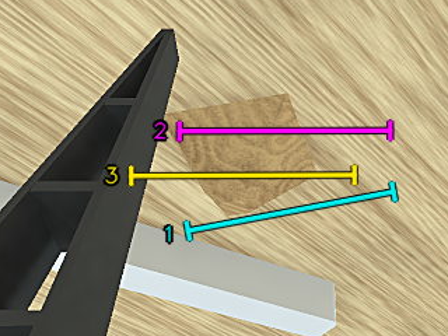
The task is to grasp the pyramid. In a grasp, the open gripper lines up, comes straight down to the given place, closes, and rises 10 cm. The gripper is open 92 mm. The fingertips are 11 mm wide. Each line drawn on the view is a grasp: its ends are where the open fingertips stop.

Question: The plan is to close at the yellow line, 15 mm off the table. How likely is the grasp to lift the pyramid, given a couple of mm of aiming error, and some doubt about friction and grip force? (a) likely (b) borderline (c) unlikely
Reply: c
